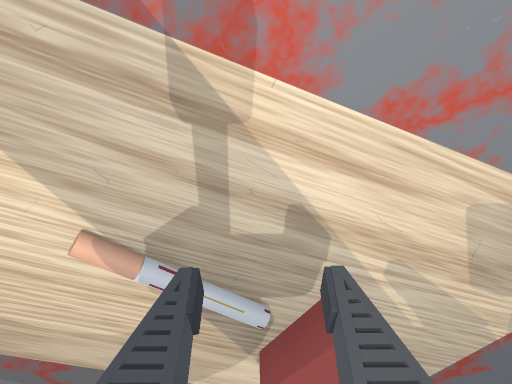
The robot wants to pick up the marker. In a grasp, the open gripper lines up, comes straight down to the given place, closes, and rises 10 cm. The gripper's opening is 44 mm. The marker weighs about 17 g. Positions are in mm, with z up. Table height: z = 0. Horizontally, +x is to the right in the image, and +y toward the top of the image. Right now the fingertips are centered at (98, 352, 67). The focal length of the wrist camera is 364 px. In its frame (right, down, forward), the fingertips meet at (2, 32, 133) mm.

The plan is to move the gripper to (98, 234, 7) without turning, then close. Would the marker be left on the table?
Yes.
